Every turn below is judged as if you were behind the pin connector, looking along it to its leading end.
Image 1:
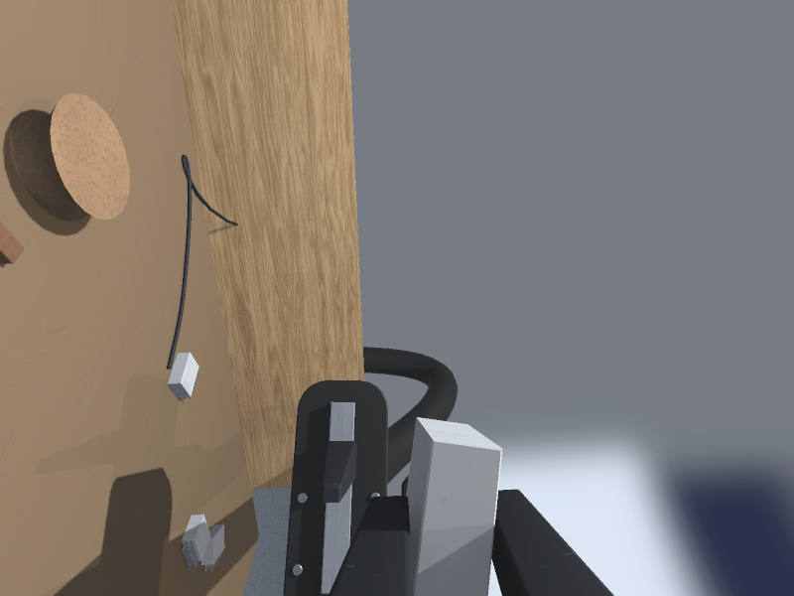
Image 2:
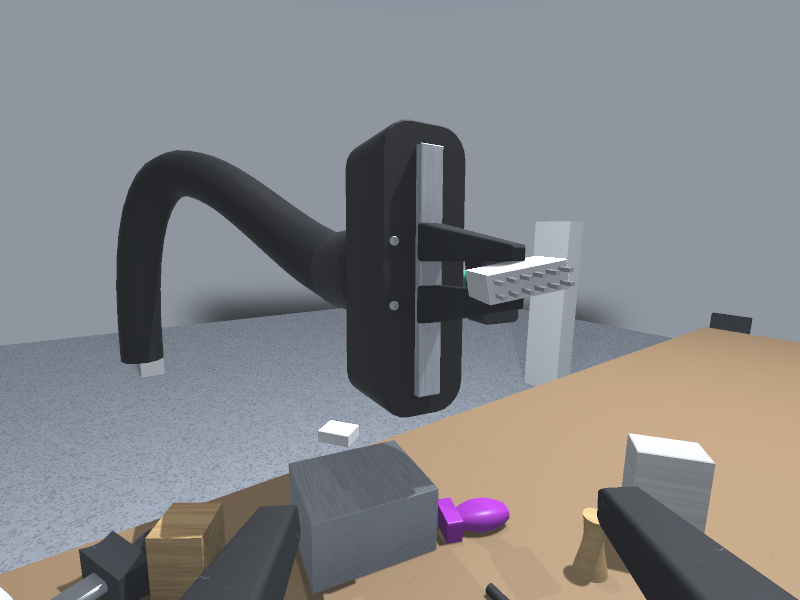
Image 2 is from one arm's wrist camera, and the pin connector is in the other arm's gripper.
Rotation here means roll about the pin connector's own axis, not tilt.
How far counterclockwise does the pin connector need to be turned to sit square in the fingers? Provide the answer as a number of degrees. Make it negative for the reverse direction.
11
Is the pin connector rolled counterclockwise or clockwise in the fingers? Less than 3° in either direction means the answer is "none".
clockwise
